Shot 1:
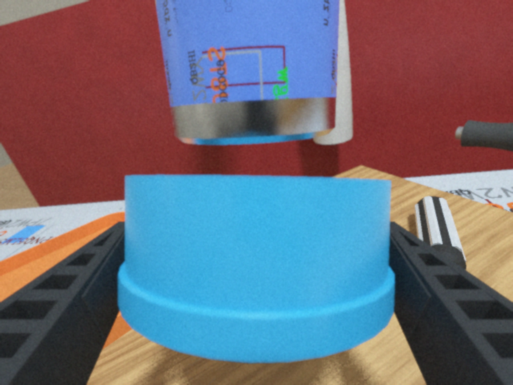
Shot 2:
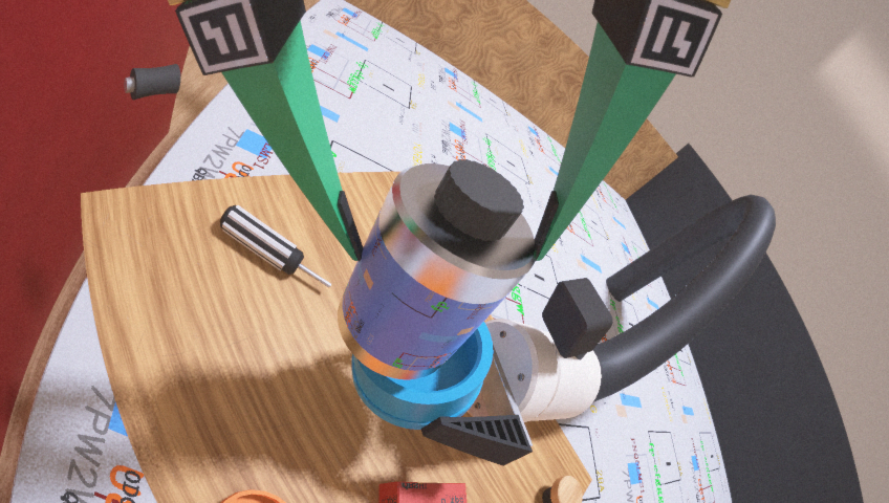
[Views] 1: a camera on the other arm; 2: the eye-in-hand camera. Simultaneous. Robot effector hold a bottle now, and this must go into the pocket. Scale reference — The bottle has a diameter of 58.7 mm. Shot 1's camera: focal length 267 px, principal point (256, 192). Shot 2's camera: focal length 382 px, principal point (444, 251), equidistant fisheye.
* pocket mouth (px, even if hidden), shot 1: (258, 179)
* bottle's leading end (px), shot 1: (255, 134)
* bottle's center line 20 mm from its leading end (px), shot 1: (252, 78)
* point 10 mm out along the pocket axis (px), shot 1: (258, 147)
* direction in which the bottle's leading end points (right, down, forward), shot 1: [0.05, 0.95, 0.29]
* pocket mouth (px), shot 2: (424, 339)
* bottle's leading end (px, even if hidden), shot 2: (395, 326)
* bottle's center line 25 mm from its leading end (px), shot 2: (414, 297)
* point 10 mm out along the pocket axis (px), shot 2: (427, 329)
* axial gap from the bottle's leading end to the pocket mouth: 17 mm
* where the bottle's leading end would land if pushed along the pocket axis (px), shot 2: (392, 345)
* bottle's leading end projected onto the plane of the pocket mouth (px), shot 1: (254, 180)

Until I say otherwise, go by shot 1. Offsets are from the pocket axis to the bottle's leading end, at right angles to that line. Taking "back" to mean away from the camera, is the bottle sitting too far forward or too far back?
too far back

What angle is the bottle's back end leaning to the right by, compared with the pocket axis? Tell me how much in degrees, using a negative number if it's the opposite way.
-4

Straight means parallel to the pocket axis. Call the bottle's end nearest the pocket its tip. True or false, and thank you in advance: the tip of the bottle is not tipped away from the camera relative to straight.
False

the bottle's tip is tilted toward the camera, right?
no

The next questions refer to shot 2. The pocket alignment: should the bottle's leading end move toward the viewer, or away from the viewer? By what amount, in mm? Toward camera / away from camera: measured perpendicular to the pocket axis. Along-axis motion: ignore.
away, 8 mm

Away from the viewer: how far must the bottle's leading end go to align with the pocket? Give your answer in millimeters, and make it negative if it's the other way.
8
